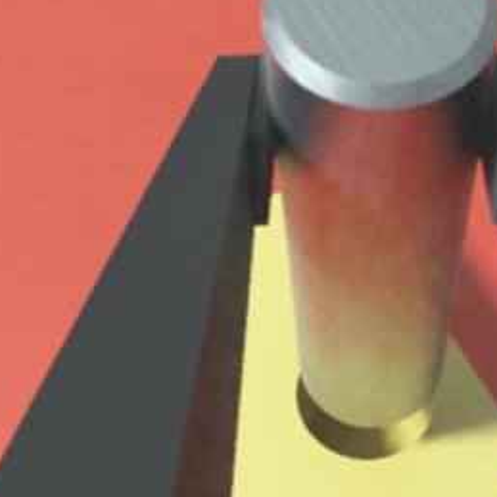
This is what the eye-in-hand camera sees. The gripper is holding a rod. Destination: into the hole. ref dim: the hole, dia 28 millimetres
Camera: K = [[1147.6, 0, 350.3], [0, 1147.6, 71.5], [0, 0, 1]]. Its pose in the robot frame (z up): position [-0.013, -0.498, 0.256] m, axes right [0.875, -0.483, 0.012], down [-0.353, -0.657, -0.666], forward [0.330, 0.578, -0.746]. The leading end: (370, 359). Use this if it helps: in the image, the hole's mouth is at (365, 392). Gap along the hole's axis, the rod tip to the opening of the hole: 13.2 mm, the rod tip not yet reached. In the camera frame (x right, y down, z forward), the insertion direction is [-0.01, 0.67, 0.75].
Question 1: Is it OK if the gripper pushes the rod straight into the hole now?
Not yet. Swing the rod's tail end 7° away from the viewer, pivoting on its leading end. Move the rod 0.7 mm to the left and 0.5 mm toward the viewer. Then slide it straight in.
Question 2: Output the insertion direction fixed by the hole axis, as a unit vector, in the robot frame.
[0.00, 0.00, -1.00]
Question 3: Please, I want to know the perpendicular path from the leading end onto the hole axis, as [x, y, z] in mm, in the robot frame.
[-0.9, 0.0, 0.0]
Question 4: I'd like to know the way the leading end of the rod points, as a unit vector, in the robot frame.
[0.07, 0.09, -0.99]
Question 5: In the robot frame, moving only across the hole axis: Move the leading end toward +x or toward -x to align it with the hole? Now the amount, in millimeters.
-x, 0.9 mm
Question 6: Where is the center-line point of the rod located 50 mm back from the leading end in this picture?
(374, 240)
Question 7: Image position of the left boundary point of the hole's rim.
(295, 388)
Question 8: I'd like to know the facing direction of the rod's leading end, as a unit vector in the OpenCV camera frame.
[0.00, 0.58, 0.82]
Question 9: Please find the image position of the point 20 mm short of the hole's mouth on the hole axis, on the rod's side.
(367, 344)
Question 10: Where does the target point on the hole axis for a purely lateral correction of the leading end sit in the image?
(366, 361)
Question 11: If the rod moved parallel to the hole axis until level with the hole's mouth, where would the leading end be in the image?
(369, 390)
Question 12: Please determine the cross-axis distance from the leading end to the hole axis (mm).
0.9 mm
